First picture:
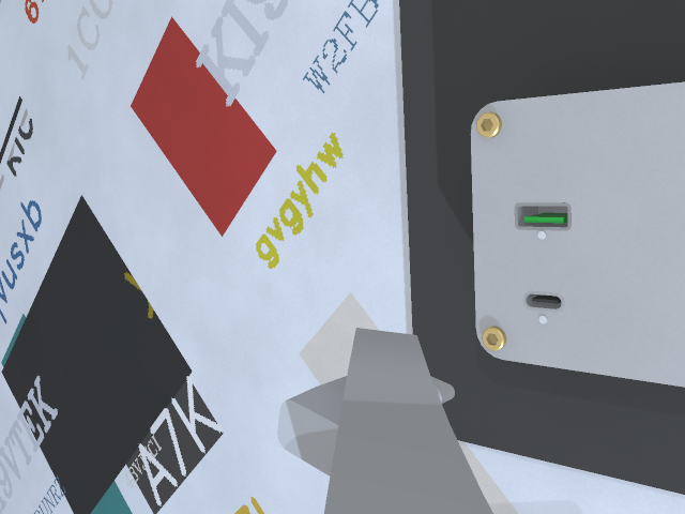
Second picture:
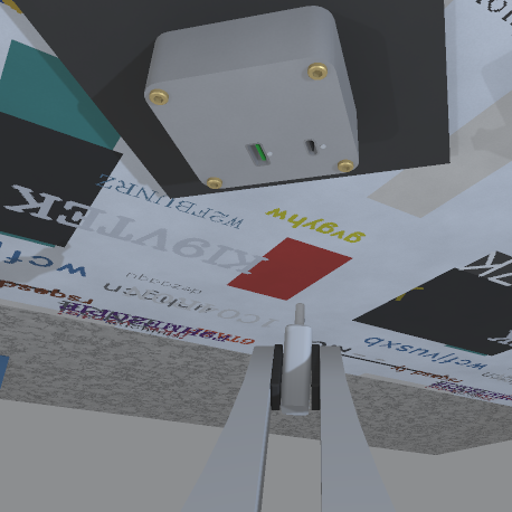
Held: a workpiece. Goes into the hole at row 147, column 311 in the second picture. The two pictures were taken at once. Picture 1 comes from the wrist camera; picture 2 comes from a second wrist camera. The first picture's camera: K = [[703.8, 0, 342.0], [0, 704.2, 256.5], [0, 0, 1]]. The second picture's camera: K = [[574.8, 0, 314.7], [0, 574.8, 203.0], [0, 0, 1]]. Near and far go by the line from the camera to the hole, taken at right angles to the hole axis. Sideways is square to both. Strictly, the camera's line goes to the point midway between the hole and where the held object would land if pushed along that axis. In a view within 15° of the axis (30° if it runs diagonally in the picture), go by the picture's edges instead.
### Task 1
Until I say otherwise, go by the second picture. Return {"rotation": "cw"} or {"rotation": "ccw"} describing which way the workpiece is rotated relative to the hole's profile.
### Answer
{"rotation": "cw"}
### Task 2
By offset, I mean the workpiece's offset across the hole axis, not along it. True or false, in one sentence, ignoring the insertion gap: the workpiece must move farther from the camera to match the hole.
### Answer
True, it must move farther from the camera.
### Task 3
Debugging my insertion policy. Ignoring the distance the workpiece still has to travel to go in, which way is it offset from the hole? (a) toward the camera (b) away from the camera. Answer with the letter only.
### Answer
a
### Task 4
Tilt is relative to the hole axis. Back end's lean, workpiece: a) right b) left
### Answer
b
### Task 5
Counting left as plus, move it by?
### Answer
-3.1 mm
